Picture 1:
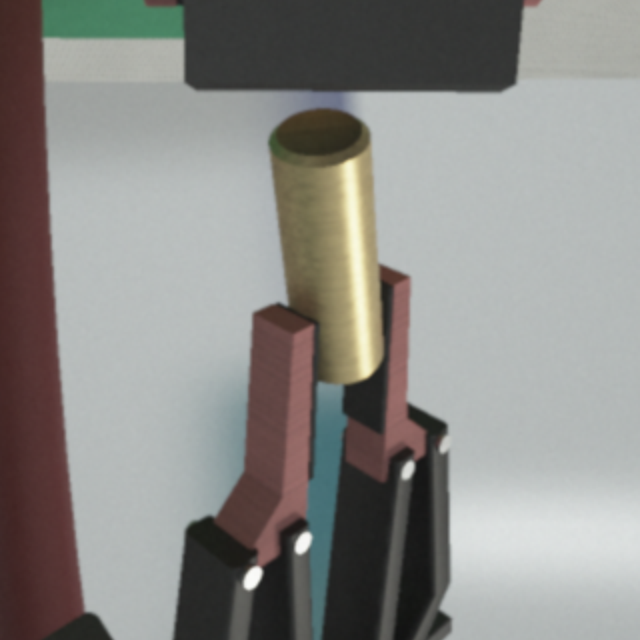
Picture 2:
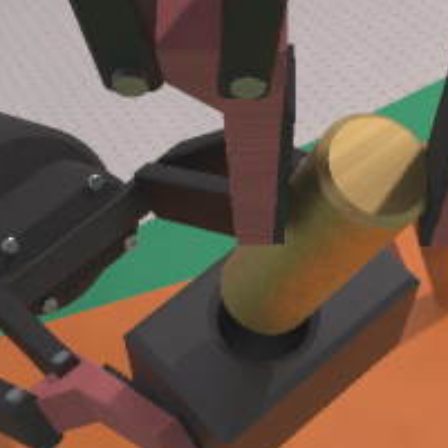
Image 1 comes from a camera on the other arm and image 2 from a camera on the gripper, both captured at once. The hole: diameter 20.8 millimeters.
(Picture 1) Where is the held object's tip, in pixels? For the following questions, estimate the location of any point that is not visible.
[318, 131]
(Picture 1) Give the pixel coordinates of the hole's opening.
[321, 69]
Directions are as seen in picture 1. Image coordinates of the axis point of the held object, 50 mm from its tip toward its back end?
[335, 319]
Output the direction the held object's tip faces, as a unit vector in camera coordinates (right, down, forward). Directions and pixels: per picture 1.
[-0.11, -0.85, -0.52]
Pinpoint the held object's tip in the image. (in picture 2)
[264, 290]
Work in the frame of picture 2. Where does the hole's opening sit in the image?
[263, 314]
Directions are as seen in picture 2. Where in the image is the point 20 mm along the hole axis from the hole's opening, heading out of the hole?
[266, 273]
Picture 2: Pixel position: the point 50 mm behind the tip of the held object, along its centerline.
[353, 193]
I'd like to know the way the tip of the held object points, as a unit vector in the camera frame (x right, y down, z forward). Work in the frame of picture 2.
[-0.26, 0.28, 0.92]
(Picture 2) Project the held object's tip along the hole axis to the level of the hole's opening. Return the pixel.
[263, 315]
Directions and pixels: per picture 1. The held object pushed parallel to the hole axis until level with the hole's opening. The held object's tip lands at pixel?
[321, 69]
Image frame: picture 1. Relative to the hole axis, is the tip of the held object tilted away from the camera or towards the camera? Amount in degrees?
Towards, 15.6 degrees
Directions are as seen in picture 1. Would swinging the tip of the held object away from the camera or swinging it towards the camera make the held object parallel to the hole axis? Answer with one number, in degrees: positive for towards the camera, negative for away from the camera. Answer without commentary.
-15.6
